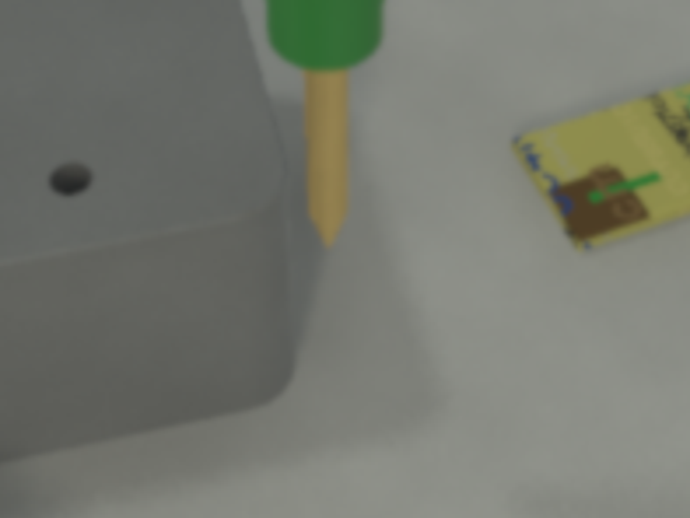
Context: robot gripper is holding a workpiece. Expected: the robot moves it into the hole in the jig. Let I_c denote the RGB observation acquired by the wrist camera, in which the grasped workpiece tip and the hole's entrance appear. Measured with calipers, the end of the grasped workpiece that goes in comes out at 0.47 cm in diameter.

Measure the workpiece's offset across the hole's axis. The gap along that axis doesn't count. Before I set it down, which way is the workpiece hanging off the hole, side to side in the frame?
Right
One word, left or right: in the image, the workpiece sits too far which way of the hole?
right
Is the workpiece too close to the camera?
Yes.
